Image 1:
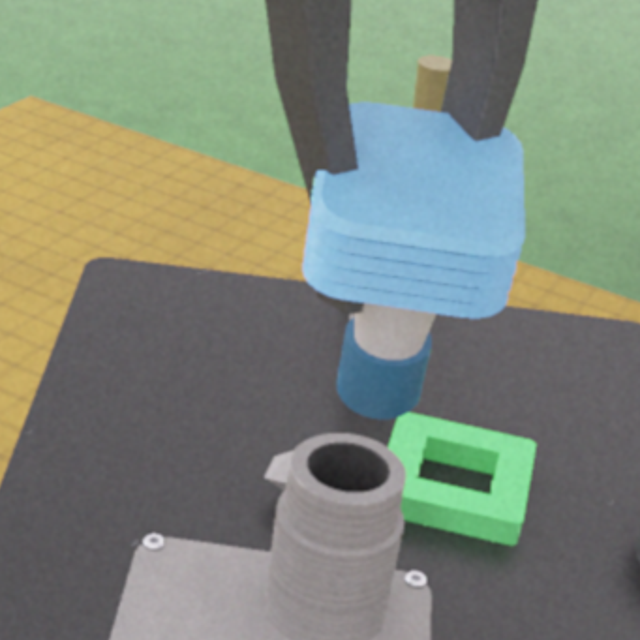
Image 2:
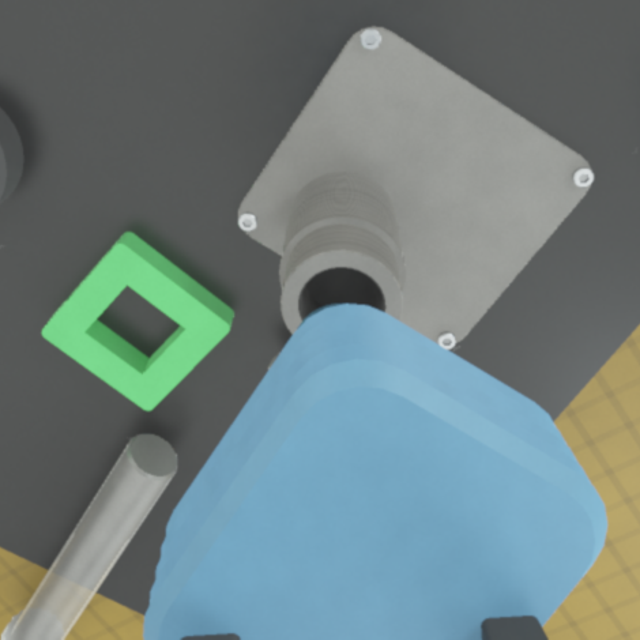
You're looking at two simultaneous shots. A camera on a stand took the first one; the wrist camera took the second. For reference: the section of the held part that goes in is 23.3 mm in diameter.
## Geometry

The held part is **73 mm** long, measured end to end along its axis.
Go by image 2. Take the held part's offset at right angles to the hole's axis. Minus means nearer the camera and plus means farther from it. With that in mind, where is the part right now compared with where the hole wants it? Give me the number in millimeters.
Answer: -8.0 mm

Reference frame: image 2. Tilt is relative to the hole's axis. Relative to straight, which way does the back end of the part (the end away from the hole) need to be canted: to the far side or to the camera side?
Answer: Far side

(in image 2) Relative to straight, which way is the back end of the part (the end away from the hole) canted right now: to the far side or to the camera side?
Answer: Camera side

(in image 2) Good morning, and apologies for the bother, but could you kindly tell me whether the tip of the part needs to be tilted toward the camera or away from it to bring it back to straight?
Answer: Toward

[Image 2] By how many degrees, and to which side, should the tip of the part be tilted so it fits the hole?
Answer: 4° to the right
